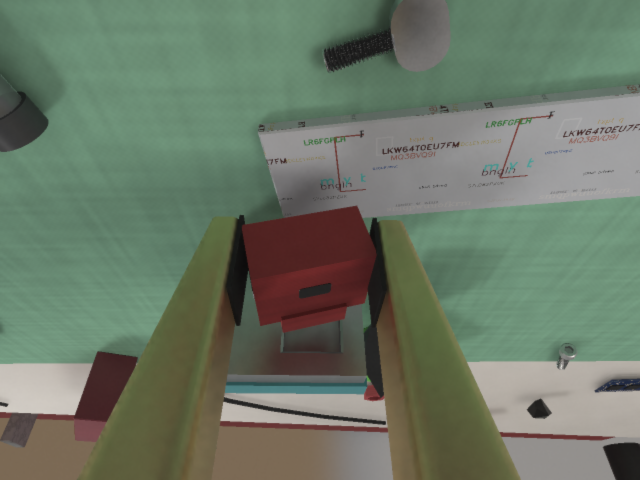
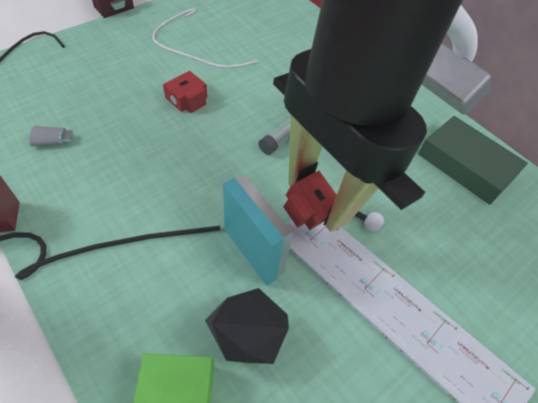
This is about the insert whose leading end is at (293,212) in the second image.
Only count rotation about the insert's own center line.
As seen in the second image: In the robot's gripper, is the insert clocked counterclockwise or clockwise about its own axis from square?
Clockwise
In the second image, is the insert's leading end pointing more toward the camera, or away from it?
Toward
